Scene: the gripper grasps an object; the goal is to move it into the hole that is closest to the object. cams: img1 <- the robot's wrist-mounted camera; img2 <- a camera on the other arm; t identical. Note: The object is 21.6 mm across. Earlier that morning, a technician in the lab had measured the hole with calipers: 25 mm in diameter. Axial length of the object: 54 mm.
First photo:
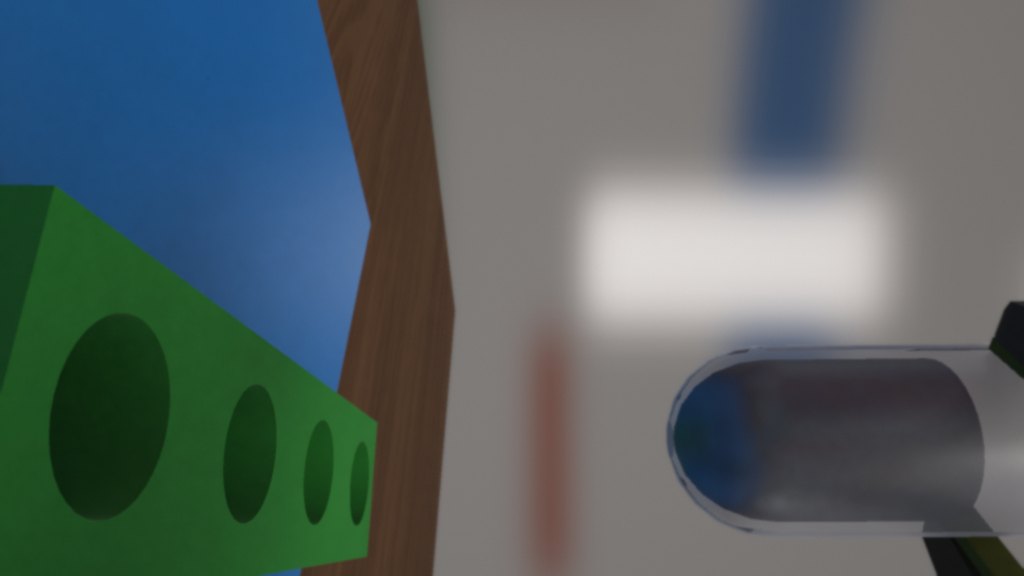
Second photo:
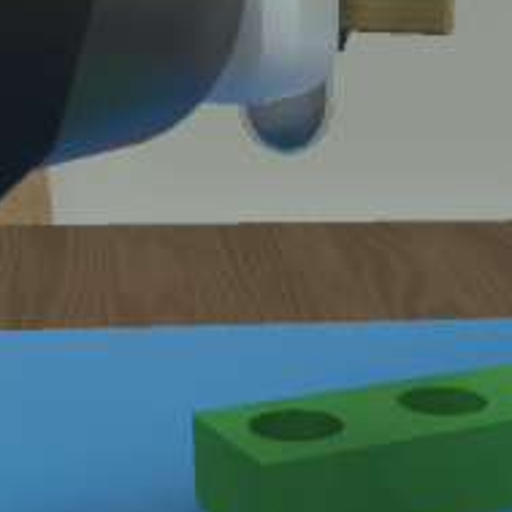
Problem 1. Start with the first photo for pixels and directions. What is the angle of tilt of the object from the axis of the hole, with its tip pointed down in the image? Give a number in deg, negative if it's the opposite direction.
1
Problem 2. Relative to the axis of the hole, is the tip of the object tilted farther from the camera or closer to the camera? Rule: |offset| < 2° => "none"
none
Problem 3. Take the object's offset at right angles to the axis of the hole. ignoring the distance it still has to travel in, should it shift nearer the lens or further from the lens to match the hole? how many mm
further from the lens, 3.0 mm
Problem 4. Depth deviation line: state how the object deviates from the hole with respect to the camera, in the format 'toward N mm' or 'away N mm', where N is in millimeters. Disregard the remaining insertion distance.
toward 3.0 mm
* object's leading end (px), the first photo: (669, 439)
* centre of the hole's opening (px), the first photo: (118, 413)
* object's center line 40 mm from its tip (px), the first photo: (1018, 437)
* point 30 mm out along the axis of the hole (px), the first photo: (360, 416)
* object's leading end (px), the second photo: (287, 152)
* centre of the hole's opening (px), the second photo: (295, 425)
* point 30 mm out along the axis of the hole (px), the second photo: (294, 309)
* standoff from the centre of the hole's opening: 67.1 mm
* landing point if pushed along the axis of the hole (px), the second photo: (291, 429)
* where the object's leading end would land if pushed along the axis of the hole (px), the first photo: (101, 433)
